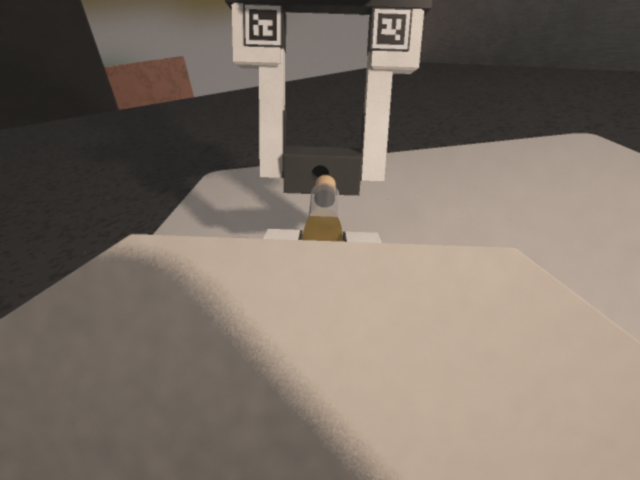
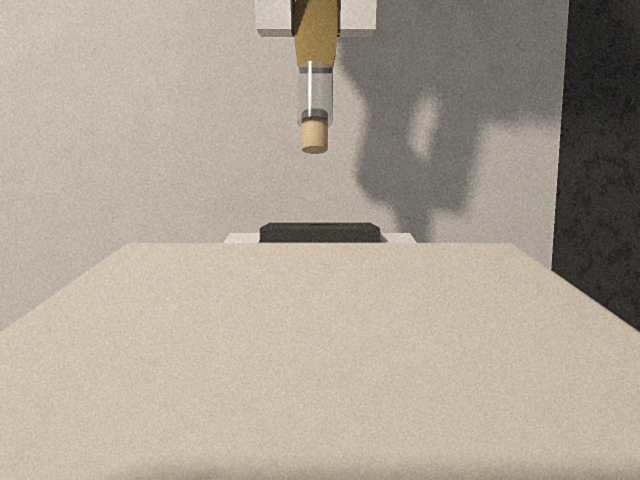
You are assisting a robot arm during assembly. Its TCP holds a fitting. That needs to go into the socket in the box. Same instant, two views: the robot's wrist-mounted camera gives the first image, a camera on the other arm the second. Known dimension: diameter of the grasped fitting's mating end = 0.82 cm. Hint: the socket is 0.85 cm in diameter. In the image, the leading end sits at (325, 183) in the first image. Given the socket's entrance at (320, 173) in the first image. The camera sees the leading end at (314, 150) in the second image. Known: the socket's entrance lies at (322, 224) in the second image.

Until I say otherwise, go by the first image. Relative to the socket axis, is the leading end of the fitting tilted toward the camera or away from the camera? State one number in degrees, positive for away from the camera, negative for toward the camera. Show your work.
Leading end at (325, 183)
30 mm back along its center line: (323, 227)
If it were straight, that would be at (324, 212)
The difference has a component of 15.9 px away from the camera
At about 2.61 px/mm, that's 15.9 / 2.61 = 6.1 mm
Its tail end leans asin(6.1 / 30) = 12° that way, so its leading end points toward the camera
So: -12
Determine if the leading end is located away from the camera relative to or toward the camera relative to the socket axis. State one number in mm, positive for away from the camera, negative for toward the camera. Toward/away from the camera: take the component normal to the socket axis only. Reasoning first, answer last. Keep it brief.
The first image: leading end at (325, 183), socket at (320, 173)
The second image: leading end at (314, 150), socket at (322, 224)
Let g be the gap along the axis, d the offset away from the first image's camera, and s the offset to the right in the first image
s ≈ 2.5 mm
In the first image it looks 3.7 mm out along the axis: 0.31 g + 0.95 d - 0.02 s = 3.7
In the second image it looks 22.9 mm out along the axis: 1.0 g + 0.07 d = 22.9
Solving: g = 23.2 mm, d = -3.6 mm
So: -3.6
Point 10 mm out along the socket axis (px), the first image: (319, 181)
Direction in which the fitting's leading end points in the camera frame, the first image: [0.04, -0.63, 0.77]
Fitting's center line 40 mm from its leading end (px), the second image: (315, 27)
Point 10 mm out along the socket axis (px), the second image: (322, 193)
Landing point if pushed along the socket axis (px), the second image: (314, 225)
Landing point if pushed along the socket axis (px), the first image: (325, 166)
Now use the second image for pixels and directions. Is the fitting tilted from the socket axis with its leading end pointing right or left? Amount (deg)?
Left, 1°
